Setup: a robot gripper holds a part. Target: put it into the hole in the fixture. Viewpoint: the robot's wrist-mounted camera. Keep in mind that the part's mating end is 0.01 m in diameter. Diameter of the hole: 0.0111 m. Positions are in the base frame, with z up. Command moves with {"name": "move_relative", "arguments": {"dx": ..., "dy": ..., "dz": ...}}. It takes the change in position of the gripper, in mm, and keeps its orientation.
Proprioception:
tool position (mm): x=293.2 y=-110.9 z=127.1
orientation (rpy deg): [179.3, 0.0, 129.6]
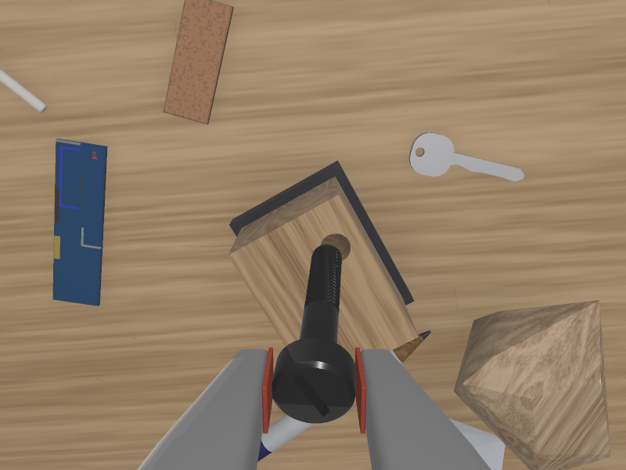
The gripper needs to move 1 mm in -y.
{"name": "move_relative", "arguments": {"dx": 0.0, "dy": -1.0, "dz": 0.0}}
